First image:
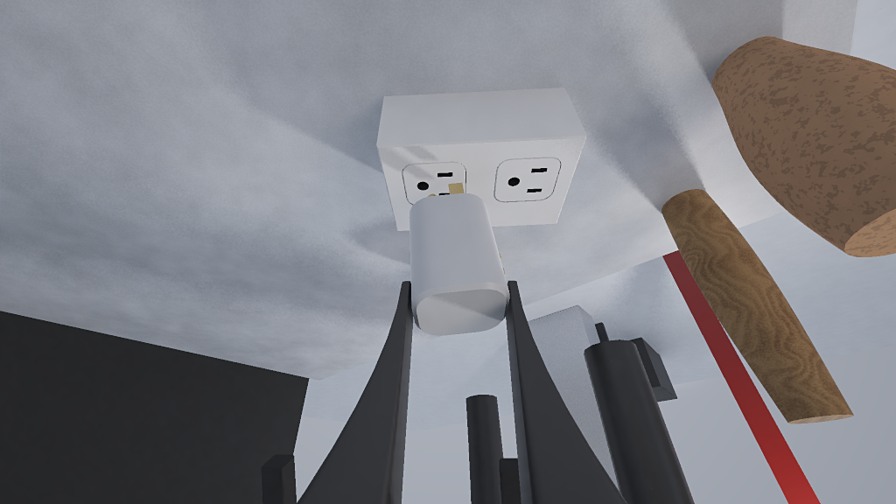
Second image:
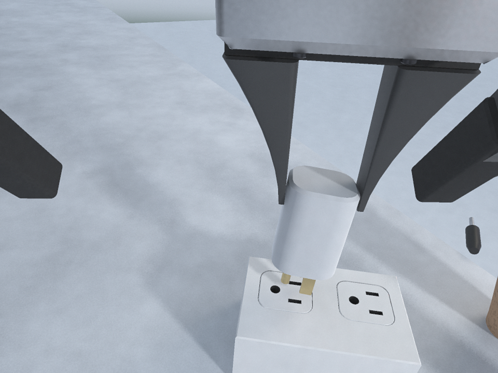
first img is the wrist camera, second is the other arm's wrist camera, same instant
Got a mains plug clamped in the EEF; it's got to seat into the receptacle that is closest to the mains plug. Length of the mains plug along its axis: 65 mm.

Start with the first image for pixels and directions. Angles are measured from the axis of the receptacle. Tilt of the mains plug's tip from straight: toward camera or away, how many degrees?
Away, 6°

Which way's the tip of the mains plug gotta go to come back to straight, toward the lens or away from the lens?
Toward

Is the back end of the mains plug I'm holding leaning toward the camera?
Yes.

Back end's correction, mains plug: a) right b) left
b

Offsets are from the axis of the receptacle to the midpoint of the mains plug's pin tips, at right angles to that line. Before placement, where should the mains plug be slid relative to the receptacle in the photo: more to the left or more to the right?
It should be slid more to the left.

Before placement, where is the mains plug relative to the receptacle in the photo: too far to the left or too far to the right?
It's too far to the right.
